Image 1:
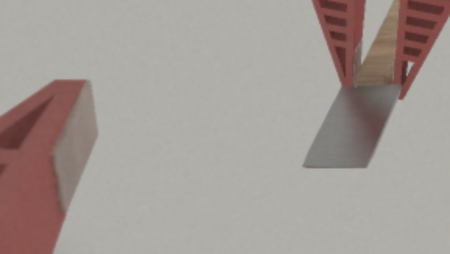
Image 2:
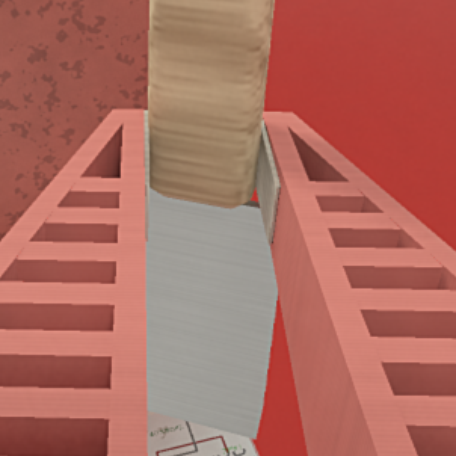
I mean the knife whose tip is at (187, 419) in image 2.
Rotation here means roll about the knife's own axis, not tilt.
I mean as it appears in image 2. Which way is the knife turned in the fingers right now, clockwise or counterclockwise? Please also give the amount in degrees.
Clockwise, 17°
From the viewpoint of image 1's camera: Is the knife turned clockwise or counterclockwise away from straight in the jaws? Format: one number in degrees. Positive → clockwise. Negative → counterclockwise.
-17
